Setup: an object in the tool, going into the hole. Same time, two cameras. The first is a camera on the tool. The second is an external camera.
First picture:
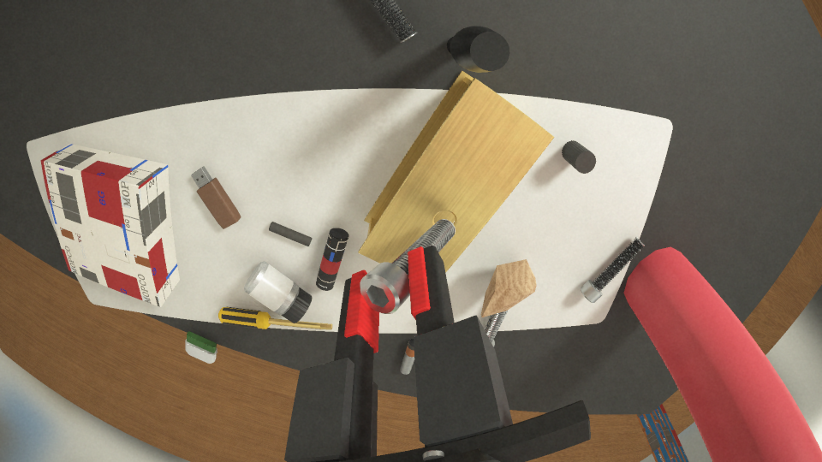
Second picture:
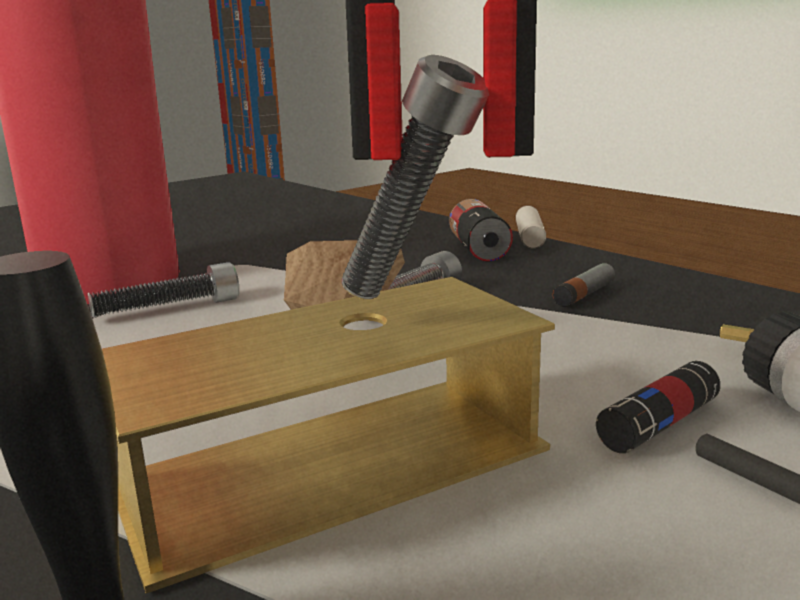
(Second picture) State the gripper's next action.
Swing the object's back end 22 degrees left and 20 degrees away from the camera, pivoting on its leading end. Shift the object 1.9 mm away from the camera. Then slide it straight in.
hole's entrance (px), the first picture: (444, 221)
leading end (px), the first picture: (445, 228)
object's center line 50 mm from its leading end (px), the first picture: (399, 274)
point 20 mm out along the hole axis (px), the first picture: (448, 240)
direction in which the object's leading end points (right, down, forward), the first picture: [0.47, -0.40, 0.79]
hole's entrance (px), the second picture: (363, 321)
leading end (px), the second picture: (360, 286)
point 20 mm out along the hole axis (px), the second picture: (359, 255)
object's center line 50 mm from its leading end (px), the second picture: (427, 136)
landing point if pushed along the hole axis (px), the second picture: (362, 323)
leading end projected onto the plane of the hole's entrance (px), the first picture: (443, 218)
